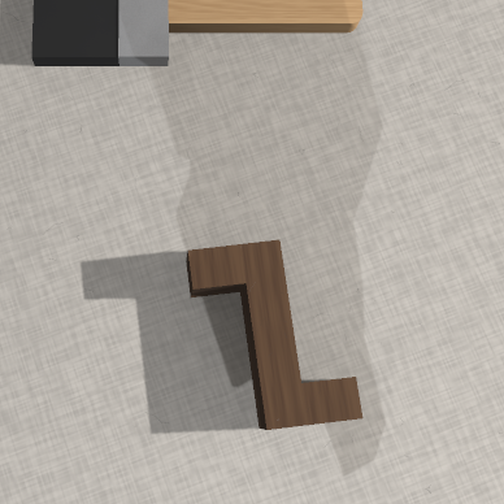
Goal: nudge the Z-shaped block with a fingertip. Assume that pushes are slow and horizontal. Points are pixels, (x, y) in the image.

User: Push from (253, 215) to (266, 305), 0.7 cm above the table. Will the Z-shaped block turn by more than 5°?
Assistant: No
